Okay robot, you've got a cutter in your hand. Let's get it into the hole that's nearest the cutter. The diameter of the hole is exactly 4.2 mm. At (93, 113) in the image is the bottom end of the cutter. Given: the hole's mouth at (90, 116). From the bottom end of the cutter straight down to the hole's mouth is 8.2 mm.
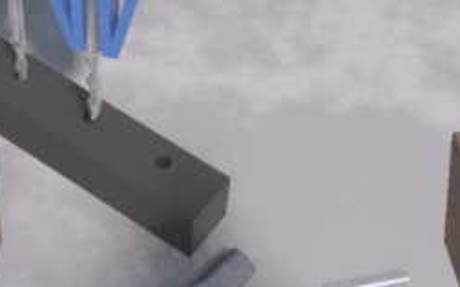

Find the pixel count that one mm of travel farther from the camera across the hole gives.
2.9
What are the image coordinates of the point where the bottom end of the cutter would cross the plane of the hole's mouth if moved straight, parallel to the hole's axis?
(94, 132)
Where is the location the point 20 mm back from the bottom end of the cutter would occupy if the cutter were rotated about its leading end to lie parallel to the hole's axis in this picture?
(92, 65)
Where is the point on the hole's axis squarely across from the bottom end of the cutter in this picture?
(90, 97)
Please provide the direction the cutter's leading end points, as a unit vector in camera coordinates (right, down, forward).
[-0.08, 0.61, 0.79]
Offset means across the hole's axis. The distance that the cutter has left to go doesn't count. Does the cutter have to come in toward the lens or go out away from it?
out
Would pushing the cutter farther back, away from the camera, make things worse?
No
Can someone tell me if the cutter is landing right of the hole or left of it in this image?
It's landing right of it.
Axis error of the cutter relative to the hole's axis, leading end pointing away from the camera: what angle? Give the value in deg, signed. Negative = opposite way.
3
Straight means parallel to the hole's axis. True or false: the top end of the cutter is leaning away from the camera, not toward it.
False
